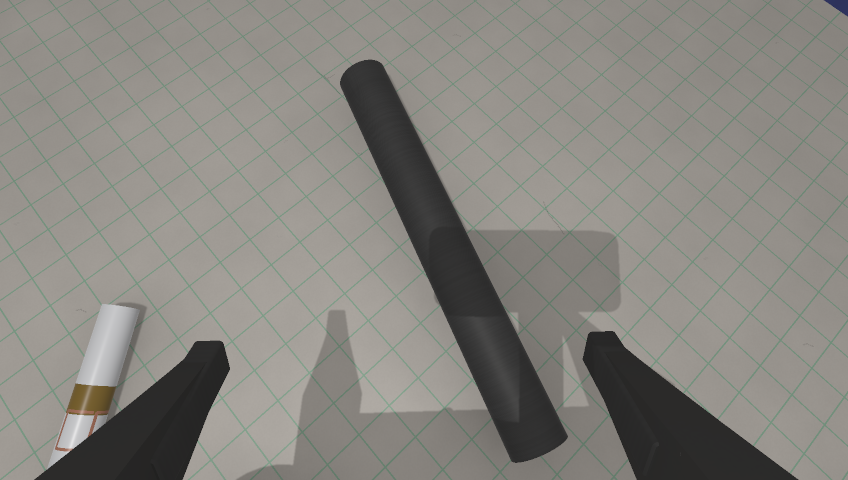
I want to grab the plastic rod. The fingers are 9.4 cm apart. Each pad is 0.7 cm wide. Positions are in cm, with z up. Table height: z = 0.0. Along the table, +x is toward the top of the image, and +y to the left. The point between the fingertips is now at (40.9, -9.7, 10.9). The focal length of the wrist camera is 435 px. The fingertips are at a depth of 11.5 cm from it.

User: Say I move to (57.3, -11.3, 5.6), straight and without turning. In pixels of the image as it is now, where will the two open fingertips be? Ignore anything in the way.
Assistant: (348, 18) and (537, 19)

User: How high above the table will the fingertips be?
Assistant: 5.6 cm

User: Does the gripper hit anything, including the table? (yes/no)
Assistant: no
